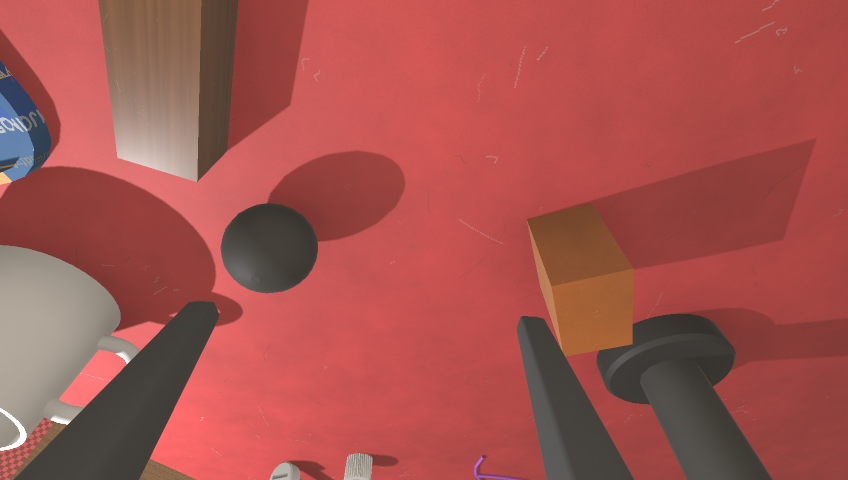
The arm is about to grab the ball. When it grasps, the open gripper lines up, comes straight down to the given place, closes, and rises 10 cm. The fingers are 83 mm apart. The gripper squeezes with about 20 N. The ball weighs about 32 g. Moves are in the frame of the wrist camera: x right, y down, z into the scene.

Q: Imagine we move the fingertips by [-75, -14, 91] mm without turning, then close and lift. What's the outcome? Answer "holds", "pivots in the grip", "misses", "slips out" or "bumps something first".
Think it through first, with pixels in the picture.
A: Open fingertips: [169, 248] and [331, 257]
Their height above the table: 26 mm
Way in: clear.
The fingers overlap it by 20 mm from their tips.
Width at the pads: 45 mm
Once gripped, the pads press on it about 10° from head-on.
Weight: about 32 g
Center of mass: [271, 248], 1 mm horizontally from the middle of where it's gripped
The pads can hold that.
Answer: holds

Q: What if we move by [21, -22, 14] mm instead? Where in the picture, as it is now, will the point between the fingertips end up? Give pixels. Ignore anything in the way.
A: [444, 236]

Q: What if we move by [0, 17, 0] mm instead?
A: [369, 377]

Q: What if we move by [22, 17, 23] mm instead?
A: [445, 352]

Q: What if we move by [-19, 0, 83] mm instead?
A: [356, 282]

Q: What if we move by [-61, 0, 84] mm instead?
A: [272, 281]

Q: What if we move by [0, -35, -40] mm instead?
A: [335, 155]

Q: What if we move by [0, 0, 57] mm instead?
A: [389, 289]
